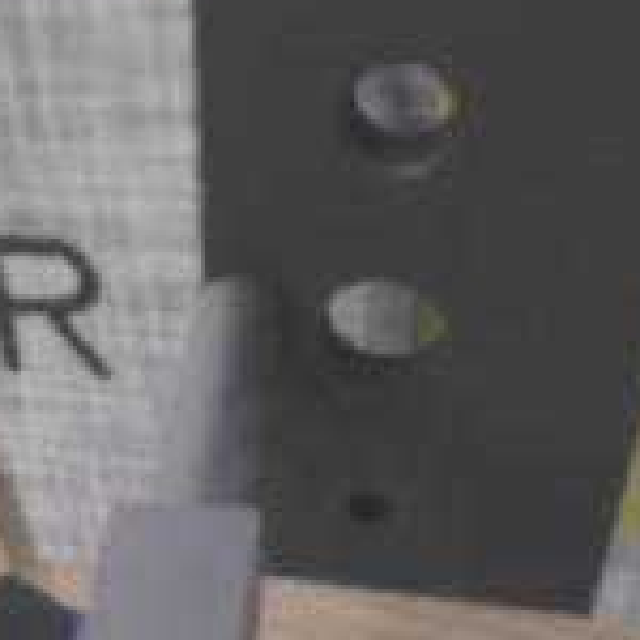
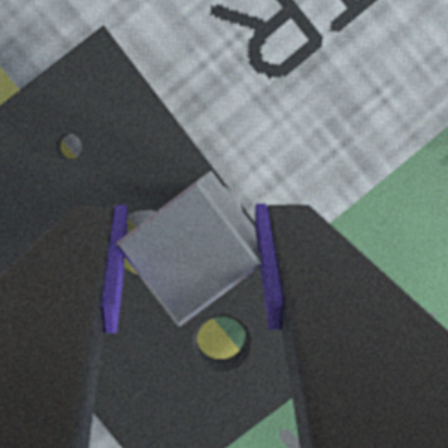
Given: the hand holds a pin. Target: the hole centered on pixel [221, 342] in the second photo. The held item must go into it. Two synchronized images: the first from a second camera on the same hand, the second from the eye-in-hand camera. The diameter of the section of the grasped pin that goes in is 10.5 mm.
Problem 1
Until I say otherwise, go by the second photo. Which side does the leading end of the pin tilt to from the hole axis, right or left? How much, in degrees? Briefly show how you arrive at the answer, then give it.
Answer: Leading end at (217, 209)
50 mm back along its center line: (198, 238)
If it were straight, that would be at (227, 237)
The difference has a component of 28.7 px left
At about 6.4 px/mm, that's 28.7 / 6.4 = 4.5 mm
Its rear end leans asin(4.5 / 50) = 5° that way, so its leading end points right
=> 5° right

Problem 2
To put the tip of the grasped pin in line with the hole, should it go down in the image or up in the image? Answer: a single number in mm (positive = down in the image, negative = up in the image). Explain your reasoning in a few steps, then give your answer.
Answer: Leading end at (217, 209), hole at (221, 342)
Gap along the axis ≈ 1.6 mm
Pushed straight in, it lands at (217, 209)
Its miss has a component of 133.7 px up in the image
Scale that way ≈ 4.57 px/mm
Offset = 133.7 / 4.57 = 29.3 mm
=> 29.3

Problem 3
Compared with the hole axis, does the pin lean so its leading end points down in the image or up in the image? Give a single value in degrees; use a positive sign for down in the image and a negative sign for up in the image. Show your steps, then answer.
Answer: Leading end at (217, 209)
50 mm back along its center line: (198, 238)
If it were straight, that would be at (227, 237)
The difference has a component of 1.8 px down in the image
At about 6.36 px/mm, that's 1.8 / 6.36 = 0.3 mm
Its rear end leans asin(0.3 / 50) = 0° that way
=> 0

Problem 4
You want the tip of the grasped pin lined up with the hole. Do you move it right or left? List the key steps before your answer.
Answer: Leading end at (217, 209), hole at (221, 342)
Gap along the axis ≈ 1.6 mm
Pushed straight in, it lands at (217, 209)
Its miss has a component of 5.0 px left
Scale that way ≈ 4.61 px/mm
Offset = 5.0 / 4.61 = 1.1 mm
=> Right

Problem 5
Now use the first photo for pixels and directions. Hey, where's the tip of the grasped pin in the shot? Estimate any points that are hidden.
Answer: (238, 312)

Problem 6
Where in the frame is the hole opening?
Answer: (398, 120)

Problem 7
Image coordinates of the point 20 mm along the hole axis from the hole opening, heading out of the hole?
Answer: (372, 223)

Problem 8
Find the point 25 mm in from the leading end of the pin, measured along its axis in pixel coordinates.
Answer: (209, 456)

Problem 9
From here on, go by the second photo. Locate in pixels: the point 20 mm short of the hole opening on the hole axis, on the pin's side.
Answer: (225, 367)

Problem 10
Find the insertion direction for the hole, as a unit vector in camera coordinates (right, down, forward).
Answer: [-0.03, -0.09, 1.00]

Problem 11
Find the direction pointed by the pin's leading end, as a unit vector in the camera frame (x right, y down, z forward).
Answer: [0.06, -0.10, 0.99]

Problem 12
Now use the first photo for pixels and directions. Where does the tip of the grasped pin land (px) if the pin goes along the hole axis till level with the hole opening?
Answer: (240, 304)
